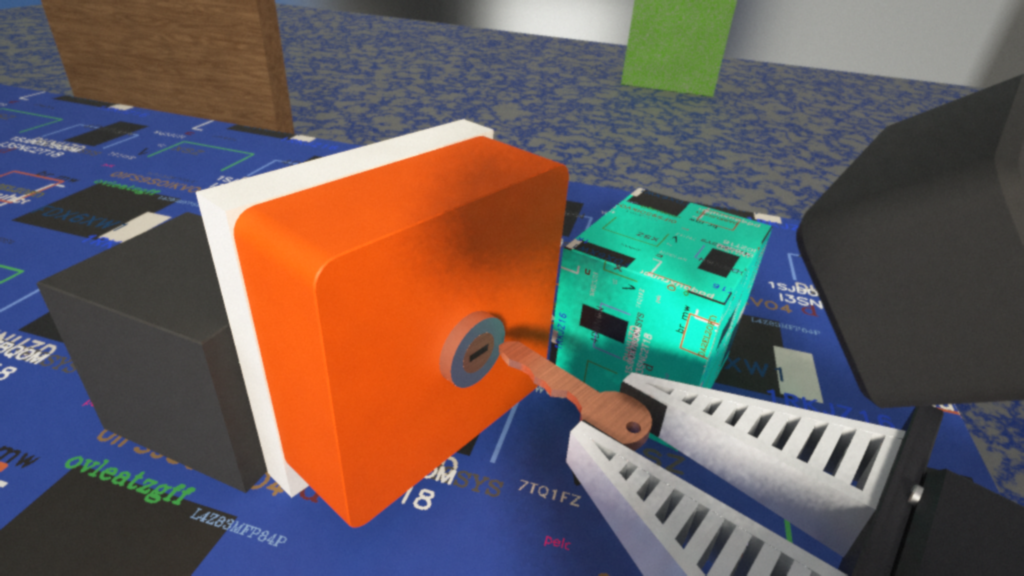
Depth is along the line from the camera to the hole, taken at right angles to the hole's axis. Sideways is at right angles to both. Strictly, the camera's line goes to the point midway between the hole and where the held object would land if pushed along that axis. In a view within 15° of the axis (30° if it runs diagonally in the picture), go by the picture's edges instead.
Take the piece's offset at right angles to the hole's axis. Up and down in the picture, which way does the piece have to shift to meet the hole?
Down
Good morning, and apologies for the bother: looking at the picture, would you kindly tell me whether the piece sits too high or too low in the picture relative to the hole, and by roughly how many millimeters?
Too high, by 5.5 mm
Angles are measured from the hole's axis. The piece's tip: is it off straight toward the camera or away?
Away, by 3°.
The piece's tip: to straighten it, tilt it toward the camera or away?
Toward, by 3°.
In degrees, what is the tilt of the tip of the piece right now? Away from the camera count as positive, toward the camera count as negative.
+3°
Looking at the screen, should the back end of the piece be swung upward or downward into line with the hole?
upward
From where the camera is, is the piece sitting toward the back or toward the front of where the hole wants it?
front
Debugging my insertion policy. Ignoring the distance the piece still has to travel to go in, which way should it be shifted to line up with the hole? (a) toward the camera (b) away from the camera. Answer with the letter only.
b
